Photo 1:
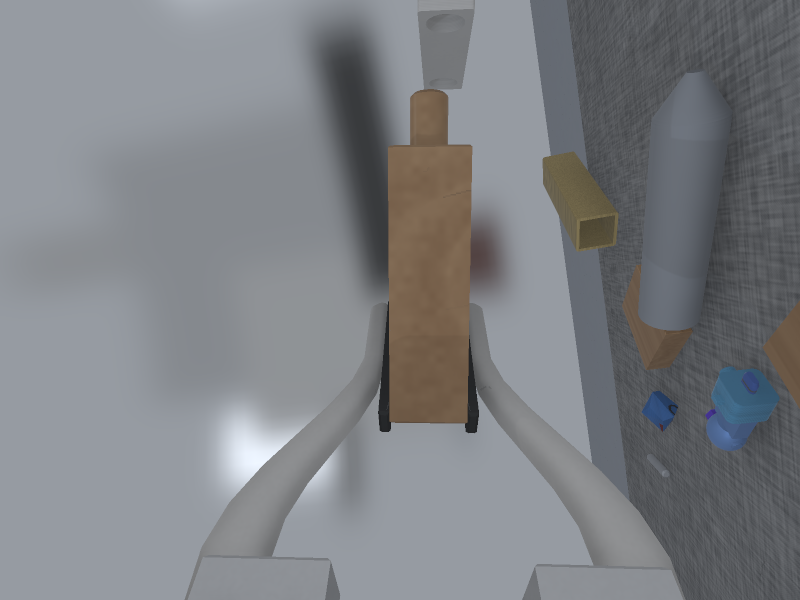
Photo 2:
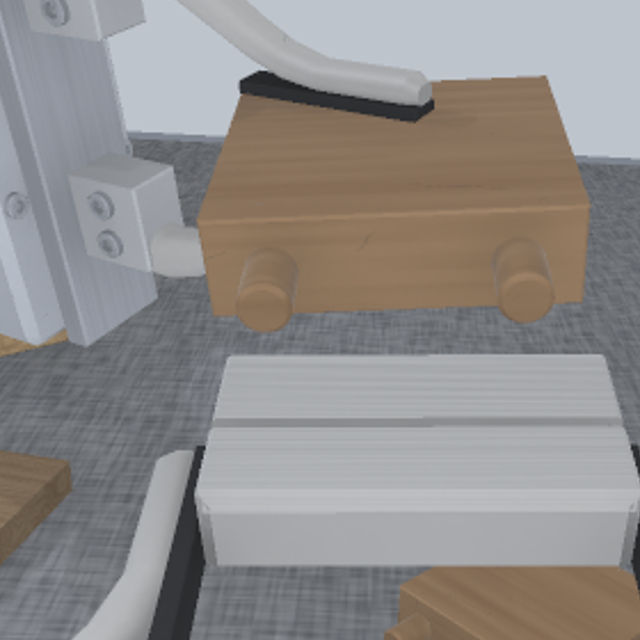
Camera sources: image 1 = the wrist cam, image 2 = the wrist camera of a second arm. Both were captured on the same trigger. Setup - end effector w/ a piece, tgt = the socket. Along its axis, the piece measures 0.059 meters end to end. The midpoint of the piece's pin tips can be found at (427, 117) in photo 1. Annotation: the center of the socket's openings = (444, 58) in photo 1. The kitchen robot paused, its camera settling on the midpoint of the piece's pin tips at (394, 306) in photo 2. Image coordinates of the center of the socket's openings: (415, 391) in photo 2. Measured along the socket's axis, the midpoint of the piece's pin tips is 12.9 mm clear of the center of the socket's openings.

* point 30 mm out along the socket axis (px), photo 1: (442, 199)
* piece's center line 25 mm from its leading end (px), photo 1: (426, 234)
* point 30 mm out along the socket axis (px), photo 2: (412, 263)
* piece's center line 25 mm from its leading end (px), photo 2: (395, 214)
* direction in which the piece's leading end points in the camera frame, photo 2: [-0.01, 0.61, -0.79]
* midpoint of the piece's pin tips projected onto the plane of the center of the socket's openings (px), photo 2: (393, 365)
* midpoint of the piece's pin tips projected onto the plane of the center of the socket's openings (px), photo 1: (427, 54)
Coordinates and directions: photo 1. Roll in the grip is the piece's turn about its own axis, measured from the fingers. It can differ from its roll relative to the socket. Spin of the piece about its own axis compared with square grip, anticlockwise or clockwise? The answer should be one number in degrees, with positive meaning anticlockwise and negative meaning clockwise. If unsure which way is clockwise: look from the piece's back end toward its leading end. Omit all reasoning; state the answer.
0.0
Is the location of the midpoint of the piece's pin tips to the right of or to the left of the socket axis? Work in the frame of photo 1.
left
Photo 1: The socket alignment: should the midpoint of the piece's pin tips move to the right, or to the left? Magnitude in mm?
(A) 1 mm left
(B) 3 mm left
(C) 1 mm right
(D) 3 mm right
D
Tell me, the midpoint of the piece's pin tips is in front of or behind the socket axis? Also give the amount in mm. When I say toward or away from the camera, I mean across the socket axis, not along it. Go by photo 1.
2 mm in front
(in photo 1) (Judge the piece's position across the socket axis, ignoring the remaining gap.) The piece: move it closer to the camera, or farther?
Farther
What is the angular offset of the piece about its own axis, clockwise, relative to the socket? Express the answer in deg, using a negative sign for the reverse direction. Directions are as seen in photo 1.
2.3
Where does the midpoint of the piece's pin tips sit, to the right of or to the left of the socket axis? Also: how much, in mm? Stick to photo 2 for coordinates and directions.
2 mm left
